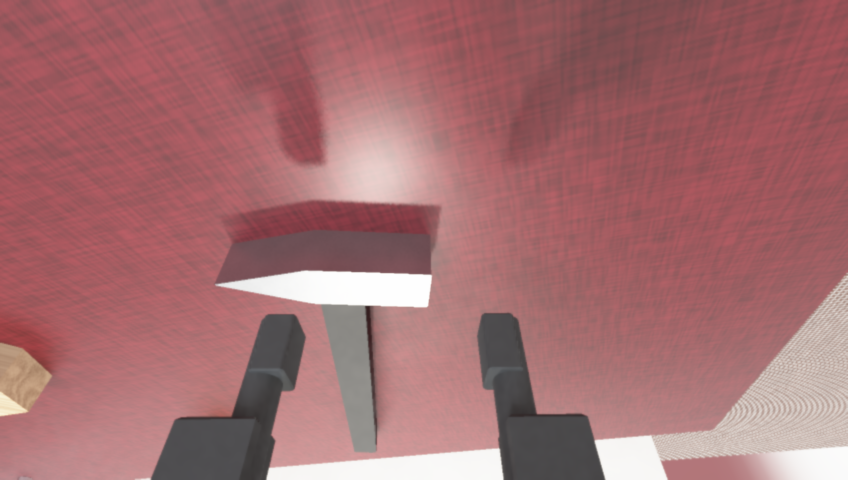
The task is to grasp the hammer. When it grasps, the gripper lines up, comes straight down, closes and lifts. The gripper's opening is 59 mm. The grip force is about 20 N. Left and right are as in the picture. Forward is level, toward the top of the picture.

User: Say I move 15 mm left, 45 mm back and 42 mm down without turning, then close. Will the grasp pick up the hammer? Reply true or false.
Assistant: true

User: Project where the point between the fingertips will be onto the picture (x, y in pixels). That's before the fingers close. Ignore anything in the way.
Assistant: (371, 298)

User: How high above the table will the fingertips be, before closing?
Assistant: 6 mm
